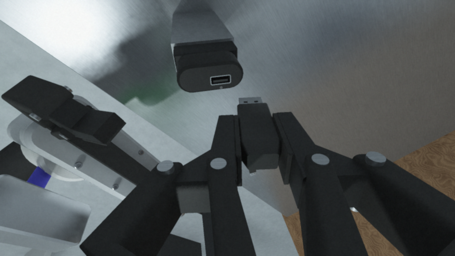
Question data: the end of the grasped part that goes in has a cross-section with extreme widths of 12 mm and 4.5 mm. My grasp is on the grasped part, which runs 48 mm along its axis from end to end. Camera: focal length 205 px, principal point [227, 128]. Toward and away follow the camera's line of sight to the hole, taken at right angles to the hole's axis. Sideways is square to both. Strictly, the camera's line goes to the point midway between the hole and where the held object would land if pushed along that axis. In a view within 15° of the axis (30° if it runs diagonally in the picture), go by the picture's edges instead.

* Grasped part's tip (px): [249, 101]
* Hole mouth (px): [220, 79]
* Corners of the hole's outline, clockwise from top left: [210, 77], [230, 75], [230, 82], [211, 84]
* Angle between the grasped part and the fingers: 0°
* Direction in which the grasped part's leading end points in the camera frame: [0.00, -0.54, 0.84]
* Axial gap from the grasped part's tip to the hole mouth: 31.8 mm
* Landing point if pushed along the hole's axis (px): [236, 75]
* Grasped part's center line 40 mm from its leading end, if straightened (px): [278, 154]
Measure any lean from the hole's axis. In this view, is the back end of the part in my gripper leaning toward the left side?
Yes
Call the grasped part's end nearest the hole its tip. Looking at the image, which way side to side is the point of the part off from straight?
Right
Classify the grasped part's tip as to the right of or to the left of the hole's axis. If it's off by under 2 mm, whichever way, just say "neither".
Right
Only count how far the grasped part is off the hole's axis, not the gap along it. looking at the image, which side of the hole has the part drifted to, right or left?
right
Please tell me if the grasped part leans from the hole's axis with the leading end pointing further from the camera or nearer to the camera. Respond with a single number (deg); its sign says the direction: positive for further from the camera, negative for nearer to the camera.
10
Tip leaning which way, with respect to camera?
Away from the camera.
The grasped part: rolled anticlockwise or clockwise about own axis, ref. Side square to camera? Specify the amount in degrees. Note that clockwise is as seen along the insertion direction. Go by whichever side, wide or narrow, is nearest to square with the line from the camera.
Clockwise, 11°
